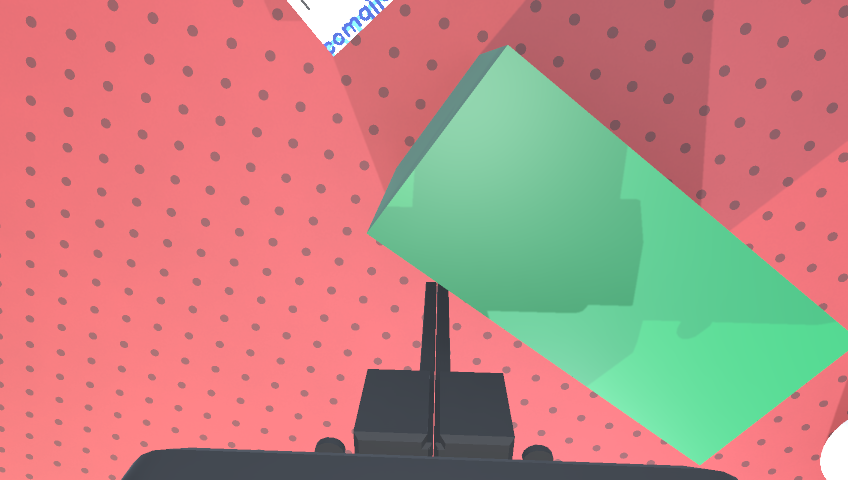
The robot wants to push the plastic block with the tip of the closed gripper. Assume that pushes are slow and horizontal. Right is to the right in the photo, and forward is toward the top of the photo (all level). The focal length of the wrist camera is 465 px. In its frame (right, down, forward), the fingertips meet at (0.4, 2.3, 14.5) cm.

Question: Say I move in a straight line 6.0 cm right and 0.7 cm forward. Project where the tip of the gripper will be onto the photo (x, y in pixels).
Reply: (637, 297)

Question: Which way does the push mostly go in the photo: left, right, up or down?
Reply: right

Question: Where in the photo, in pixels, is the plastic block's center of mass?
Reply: (576, 234)

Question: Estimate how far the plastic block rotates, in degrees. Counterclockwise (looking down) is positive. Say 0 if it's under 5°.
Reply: 26

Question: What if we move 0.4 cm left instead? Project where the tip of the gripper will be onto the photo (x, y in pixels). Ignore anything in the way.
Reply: (422, 313)

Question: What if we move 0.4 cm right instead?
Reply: (450, 314)
